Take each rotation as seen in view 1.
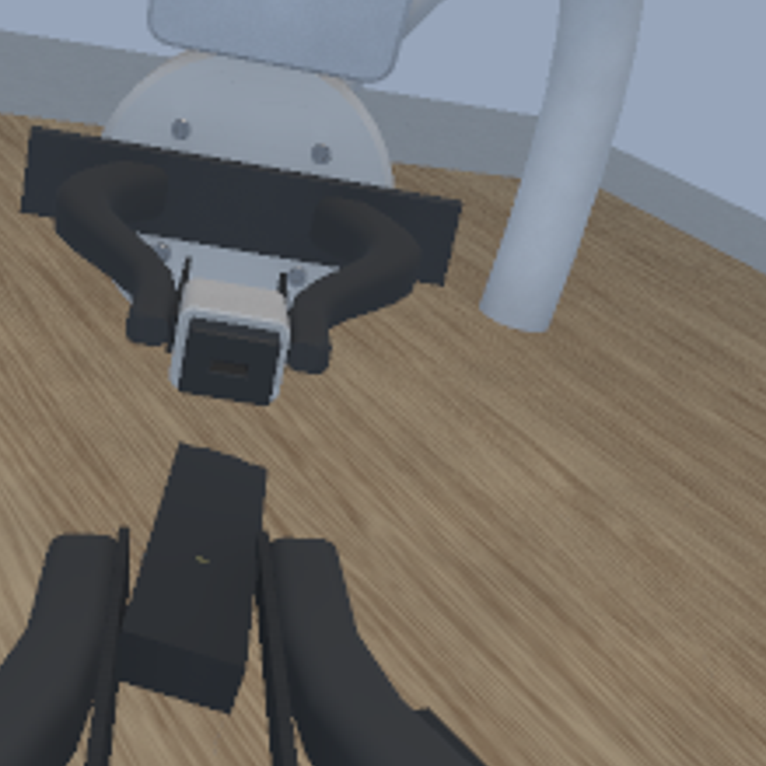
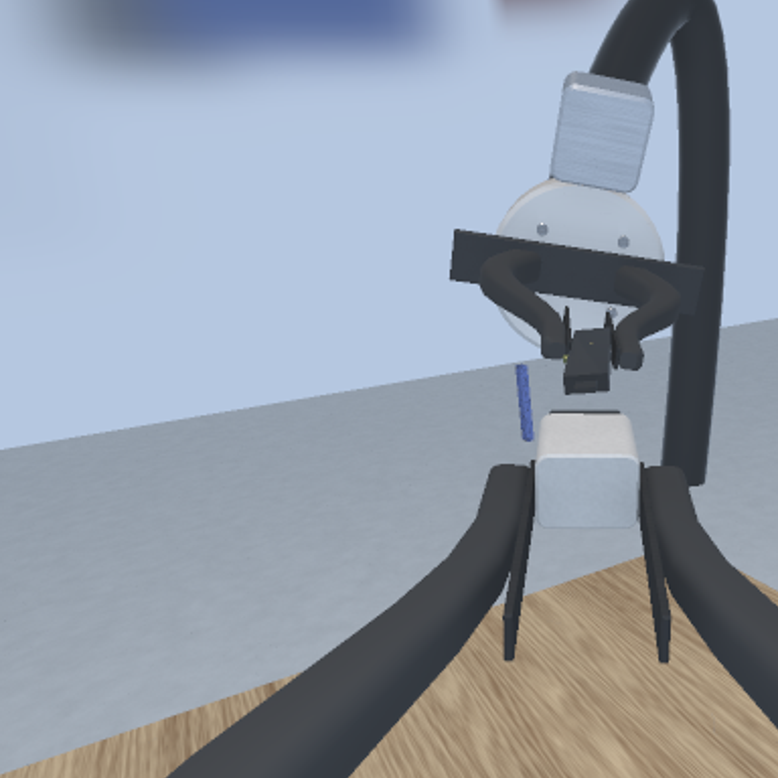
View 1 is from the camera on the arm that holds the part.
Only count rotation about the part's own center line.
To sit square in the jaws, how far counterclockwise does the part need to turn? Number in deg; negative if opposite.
+15
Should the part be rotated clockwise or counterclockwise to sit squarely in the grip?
counterclockwise
